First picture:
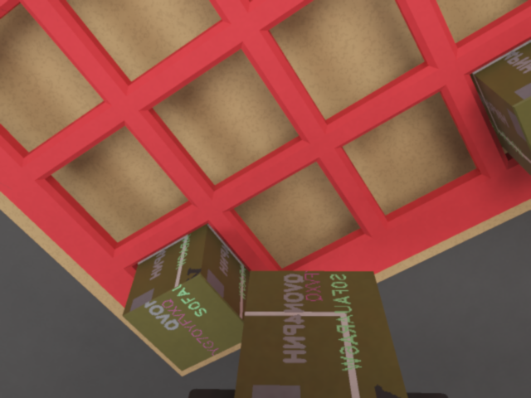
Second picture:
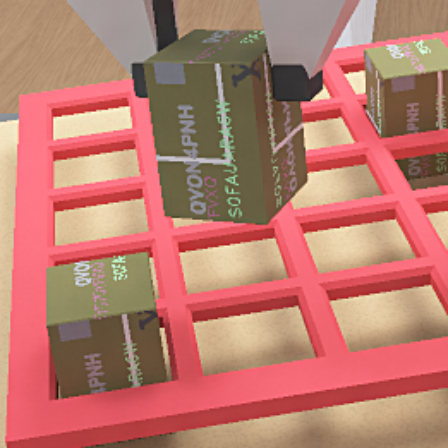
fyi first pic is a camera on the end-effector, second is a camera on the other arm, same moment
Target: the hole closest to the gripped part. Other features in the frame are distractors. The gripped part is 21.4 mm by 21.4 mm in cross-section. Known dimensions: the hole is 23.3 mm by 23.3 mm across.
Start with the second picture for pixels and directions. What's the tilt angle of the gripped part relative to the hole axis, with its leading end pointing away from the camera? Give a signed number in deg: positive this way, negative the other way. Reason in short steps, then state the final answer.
If it were straight, the gripped part would be seen about 61° from end-on
It's seen about 68° from end-on
Its back end leans 68 - 61 = 7° away from the camera, so its leading end points toward the camera
Answer: -7

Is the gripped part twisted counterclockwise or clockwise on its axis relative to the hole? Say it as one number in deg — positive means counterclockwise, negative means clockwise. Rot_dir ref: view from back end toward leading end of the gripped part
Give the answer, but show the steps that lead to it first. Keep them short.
Across its leading end, its midline runs from [188, 196] to [288, 203]
Matched to the hole, that would run from [183, 207] to [291, 191]
So it's rolled about 31° clockwise
Answer: -31
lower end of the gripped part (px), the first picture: [310, 319]
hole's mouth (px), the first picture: [298, 225]
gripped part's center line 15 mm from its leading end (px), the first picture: [314, 380]
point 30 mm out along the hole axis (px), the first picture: [310, 316]
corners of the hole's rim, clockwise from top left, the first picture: [229, 213], [317, 163], [365, 236], [282, 279]
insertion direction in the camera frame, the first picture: [-0.02, -0.51, 0.86]
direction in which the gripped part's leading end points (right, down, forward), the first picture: [0.04, -0.42, 0.91]
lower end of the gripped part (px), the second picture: [237, 199]
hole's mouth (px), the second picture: [252, 329]
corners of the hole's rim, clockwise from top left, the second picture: [190, 306], [296, 290], [318, 353], [203, 372]
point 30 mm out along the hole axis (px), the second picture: [238, 203]
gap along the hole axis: 30.9 mm
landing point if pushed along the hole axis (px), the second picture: [251, 329]
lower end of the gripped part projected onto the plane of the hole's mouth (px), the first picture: [298, 225]
